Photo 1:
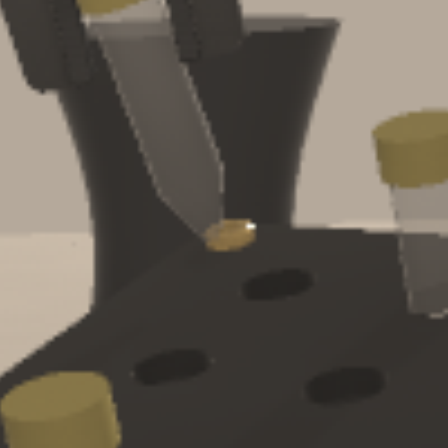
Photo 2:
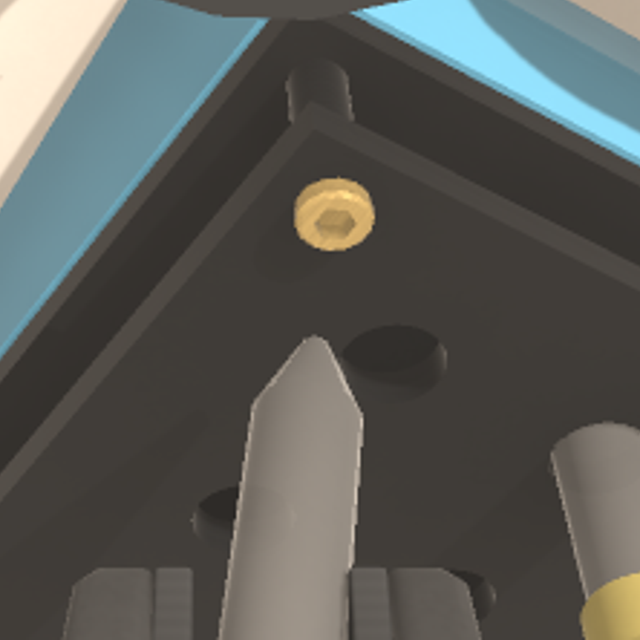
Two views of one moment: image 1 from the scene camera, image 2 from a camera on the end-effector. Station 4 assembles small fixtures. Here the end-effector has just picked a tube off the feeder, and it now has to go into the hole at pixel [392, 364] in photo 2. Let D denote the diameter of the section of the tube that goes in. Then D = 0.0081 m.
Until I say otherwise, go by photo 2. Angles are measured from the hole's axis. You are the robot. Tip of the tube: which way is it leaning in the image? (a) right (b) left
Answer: a
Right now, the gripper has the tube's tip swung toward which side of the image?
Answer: Right
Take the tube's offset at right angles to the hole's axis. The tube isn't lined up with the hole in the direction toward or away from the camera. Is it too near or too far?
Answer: Too near
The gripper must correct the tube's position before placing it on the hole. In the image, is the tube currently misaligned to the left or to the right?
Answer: To the left
